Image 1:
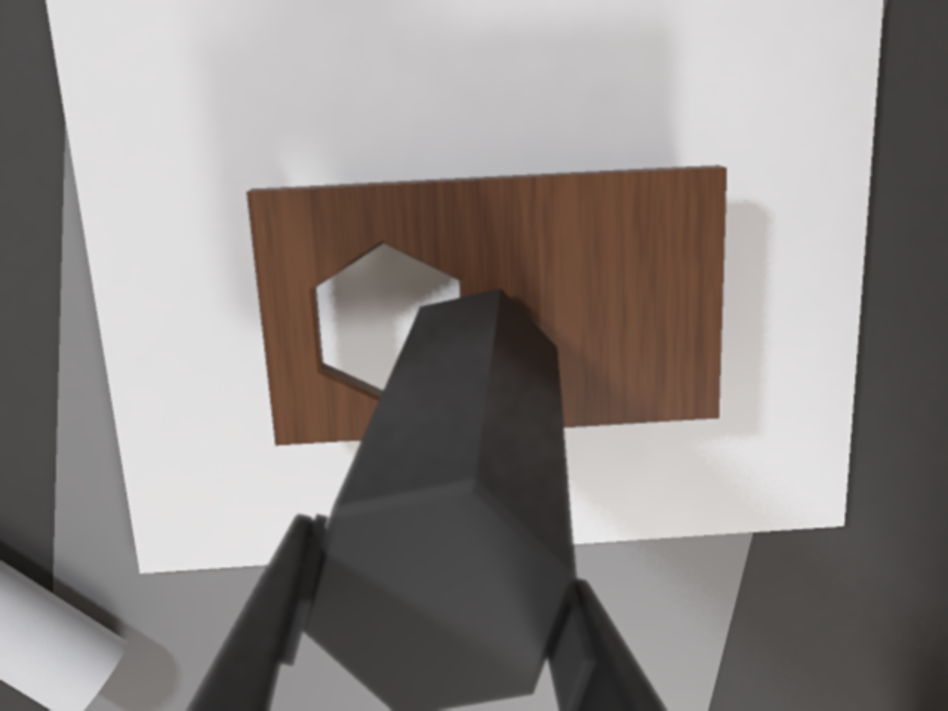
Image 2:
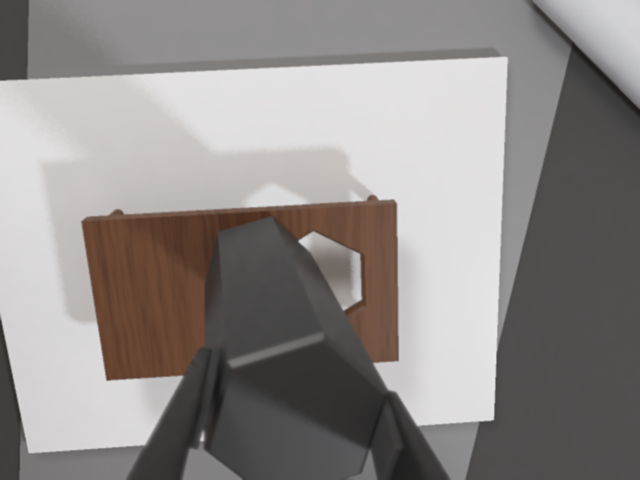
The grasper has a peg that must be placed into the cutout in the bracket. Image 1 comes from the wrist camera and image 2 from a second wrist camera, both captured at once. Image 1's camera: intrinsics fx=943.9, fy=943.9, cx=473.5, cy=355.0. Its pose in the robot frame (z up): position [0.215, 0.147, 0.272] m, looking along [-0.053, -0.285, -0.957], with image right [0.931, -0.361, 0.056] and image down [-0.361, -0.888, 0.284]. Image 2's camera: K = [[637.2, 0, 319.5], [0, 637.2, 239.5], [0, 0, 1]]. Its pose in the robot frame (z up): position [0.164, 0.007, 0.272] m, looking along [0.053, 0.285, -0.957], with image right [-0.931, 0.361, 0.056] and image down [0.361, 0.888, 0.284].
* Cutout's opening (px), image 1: [389, 326]
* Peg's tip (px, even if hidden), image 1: [477, 362]
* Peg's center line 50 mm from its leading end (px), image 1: [464, 439]
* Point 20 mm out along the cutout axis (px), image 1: [387, 348]
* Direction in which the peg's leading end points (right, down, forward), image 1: [0.06, -0.31, 0.95]
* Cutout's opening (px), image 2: [316, 284]
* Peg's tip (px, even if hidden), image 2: [258, 267]
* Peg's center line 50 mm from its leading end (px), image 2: [270, 316]
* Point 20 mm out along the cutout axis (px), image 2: [318, 303]
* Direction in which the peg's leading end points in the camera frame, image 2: [-0.17, -0.26, 0.95]
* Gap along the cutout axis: 4 mm
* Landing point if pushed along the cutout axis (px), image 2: [258, 264]
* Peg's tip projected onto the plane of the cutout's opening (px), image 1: [476, 358]
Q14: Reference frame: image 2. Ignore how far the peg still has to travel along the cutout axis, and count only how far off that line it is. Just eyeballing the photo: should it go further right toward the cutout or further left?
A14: It should go further right.
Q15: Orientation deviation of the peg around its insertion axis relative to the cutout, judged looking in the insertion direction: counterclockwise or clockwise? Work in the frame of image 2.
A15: clockwise
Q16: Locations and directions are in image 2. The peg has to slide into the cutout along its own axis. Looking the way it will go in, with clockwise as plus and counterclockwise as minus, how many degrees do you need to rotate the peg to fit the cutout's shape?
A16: -19°
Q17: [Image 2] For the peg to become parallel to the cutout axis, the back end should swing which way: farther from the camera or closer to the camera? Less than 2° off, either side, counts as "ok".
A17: ok
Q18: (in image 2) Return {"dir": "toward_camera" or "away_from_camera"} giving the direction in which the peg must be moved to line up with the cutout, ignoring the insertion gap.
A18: {"dir": "away_from_camera"}
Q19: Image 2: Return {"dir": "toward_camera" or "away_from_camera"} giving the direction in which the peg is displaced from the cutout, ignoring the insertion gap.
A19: {"dir": "toward_camera"}
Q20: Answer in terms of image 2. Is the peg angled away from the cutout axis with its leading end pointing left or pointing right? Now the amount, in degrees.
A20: Left, 7°
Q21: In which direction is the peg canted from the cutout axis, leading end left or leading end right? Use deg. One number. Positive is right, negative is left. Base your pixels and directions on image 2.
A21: -7
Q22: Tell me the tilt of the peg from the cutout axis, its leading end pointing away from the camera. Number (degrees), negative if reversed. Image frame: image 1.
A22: -1
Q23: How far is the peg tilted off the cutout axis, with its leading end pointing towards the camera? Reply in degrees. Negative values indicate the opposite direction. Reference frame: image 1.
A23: 1
